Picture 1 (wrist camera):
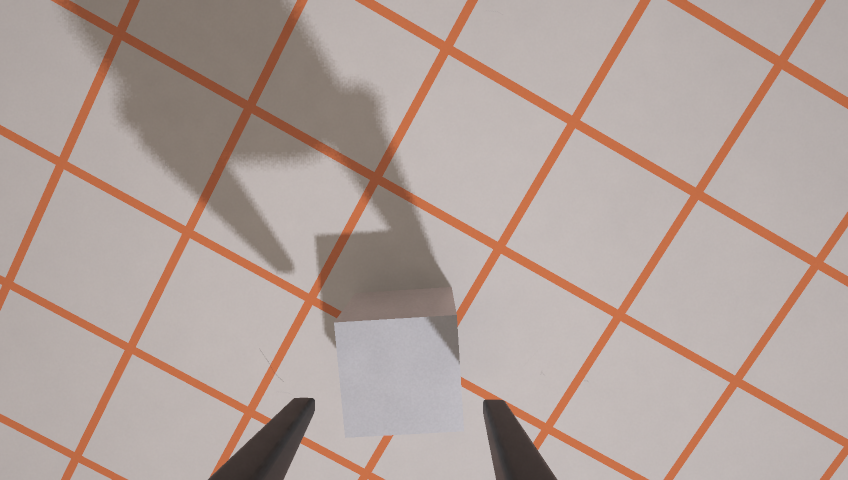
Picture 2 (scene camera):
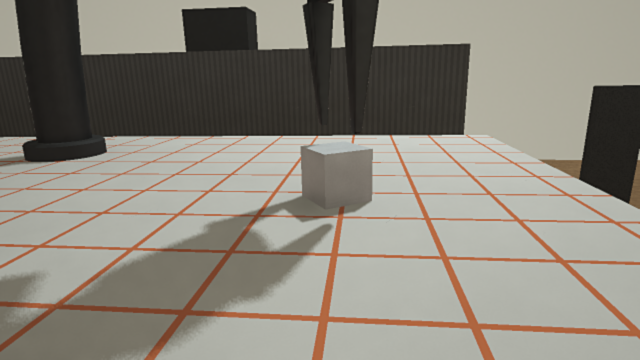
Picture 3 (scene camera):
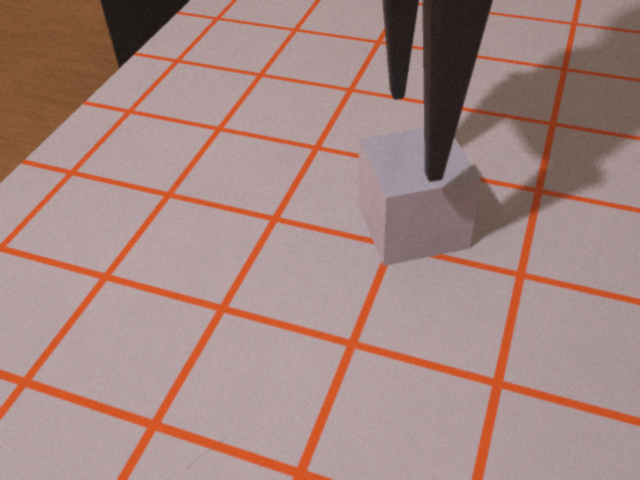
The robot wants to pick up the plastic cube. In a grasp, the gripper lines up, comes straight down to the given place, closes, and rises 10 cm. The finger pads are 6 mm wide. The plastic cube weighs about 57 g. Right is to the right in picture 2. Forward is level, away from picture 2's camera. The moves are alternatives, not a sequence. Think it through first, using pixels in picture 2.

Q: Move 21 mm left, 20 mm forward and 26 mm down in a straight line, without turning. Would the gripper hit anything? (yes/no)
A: Path of the gripper's tip: (338, 128) to (311, 158)
Height above the table: 54 mm to 27 mm
After 21 mm, a finger hits the plastic cube at (334, 150).
Answer: yes

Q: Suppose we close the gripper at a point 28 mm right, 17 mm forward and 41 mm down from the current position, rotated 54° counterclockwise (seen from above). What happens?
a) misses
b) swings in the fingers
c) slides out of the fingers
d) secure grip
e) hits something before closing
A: Open fingertips: (341, 175) and (403, 177)
Their height above the table: 12 mm
Way in: a finger hits the plastic cube at (339, 142).
Answer: e
